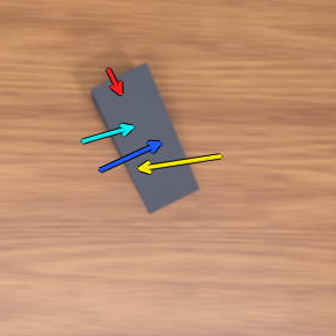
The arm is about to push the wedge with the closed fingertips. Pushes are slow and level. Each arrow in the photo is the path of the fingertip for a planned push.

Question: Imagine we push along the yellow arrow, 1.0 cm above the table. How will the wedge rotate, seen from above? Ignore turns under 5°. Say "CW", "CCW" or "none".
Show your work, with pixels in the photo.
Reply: The push goes from (219, 156) to (140, 168).
In the photo, it goes mostly left.
The center of mass is at (138, 125).
The push's line passes below the center of mass.
Pushing left, below the center of mass, turns it clockwise.
Answer: CW
